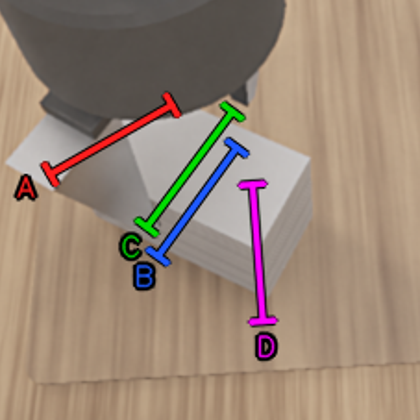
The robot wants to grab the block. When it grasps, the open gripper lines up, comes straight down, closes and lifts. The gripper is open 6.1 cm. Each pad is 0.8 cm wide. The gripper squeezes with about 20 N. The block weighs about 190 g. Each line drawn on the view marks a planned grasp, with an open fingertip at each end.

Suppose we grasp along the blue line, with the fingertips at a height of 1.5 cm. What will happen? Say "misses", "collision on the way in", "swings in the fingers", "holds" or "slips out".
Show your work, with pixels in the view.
Open fingertips: (157, 256) and (236, 147)
Way in: clear.
The fingers overlap it by 4.1 cm from their tips.
Width at the pads: 4.3 cm
Once gripped, the pads press on it head-on.
Weight: about 190 g
Center of mass: (195, 188), 0.1 cm horizontally from the middle of where it's gripped
The pads can hold that.
Answer: holds
